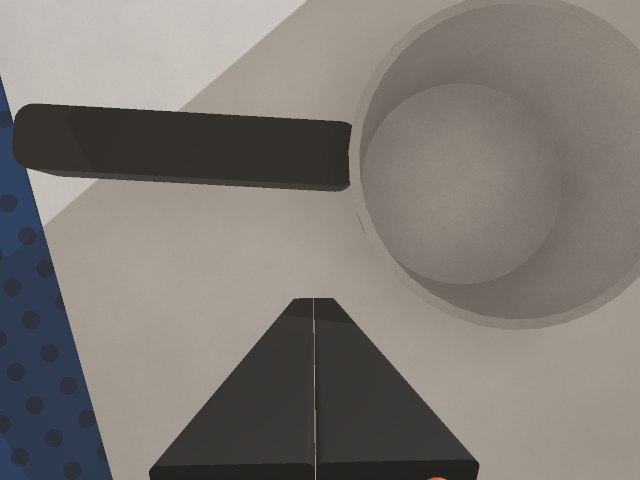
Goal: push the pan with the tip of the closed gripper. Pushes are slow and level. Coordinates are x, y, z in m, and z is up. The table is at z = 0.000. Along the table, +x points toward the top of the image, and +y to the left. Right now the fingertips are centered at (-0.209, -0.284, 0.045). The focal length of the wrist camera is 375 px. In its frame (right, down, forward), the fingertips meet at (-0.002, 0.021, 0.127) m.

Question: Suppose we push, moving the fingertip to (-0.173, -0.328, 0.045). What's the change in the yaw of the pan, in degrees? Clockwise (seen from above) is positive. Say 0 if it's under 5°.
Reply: 0

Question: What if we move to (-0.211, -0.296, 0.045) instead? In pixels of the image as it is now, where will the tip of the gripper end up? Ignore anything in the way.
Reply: (349, 307)

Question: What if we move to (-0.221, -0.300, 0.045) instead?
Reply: (362, 338)

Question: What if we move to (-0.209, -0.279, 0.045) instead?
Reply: (299, 302)

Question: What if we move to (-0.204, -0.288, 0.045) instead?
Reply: (324, 286)
